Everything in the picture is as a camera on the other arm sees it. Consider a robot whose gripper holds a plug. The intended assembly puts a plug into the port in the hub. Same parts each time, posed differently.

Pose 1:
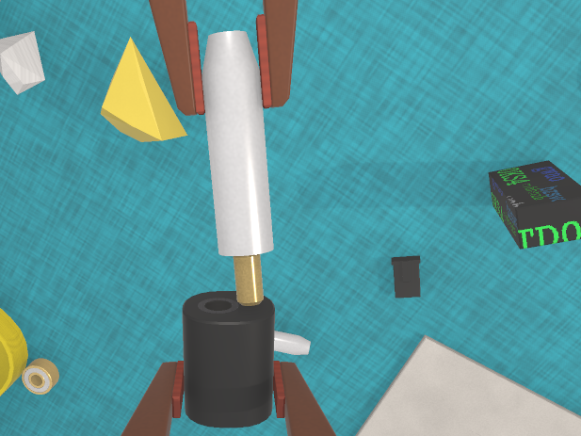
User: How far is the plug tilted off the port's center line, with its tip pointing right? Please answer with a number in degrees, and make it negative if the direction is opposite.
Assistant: 5.3

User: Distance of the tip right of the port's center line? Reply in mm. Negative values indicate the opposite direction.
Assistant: 7

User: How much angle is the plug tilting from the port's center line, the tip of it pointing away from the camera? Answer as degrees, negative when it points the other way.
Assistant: -8.2

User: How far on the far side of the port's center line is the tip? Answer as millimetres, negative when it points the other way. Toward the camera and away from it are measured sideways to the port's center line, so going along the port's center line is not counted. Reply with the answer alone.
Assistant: 0

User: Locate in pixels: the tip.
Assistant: (250, 303)

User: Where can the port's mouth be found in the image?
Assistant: (218, 305)

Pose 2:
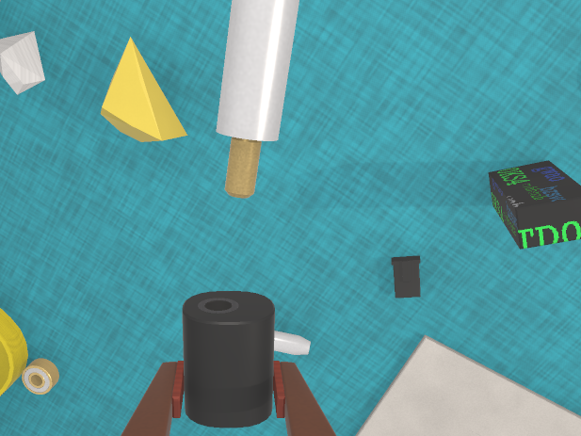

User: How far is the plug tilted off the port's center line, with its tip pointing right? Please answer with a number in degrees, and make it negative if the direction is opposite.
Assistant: -7.4

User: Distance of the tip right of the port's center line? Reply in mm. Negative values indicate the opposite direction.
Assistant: 4

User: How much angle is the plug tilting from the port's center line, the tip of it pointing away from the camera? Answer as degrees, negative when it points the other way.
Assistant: -0.3

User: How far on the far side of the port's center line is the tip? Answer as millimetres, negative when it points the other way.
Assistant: -6

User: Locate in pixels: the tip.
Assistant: (238, 195)

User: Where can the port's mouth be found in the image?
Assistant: (218, 305)

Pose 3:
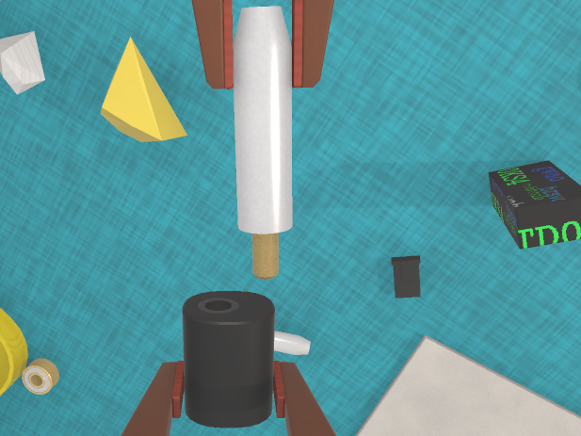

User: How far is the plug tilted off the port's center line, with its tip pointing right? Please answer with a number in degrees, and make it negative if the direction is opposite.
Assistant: 2.1

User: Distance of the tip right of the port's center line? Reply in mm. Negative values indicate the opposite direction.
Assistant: 10

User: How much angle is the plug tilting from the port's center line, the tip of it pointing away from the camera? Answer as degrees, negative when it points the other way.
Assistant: 0.4

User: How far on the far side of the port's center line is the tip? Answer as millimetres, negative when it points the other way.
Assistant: 6

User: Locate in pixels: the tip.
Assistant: (266, 276)

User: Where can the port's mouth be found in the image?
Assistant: (218, 305)

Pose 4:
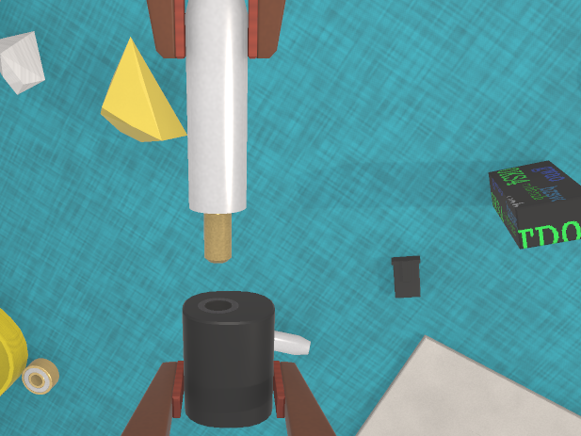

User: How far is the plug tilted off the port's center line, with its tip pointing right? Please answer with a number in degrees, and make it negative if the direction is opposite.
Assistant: 0.0

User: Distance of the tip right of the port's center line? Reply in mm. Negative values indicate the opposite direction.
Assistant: 0

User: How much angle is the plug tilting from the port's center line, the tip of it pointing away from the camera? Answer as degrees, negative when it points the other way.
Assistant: 0.0

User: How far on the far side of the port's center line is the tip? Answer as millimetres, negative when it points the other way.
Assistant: 0

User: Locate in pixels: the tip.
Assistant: (218, 260)

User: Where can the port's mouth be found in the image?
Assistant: (218, 305)

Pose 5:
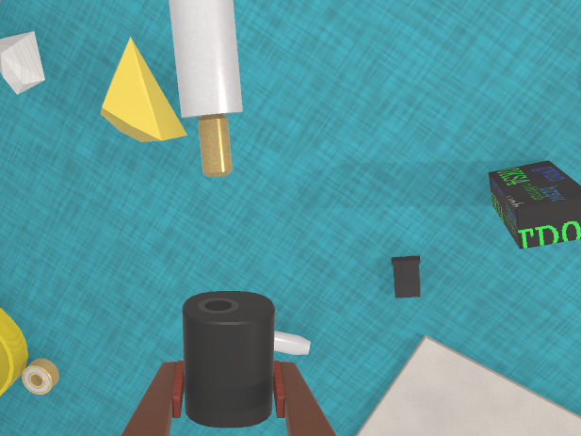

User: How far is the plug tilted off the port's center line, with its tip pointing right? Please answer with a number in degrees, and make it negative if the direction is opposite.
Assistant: 5.3

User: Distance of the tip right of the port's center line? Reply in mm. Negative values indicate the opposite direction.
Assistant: 0

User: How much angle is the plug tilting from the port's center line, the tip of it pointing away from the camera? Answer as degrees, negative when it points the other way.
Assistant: -7.2

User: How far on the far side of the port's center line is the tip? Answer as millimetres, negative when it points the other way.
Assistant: -4

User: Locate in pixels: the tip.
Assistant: (218, 175)

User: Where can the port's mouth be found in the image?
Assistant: (218, 305)
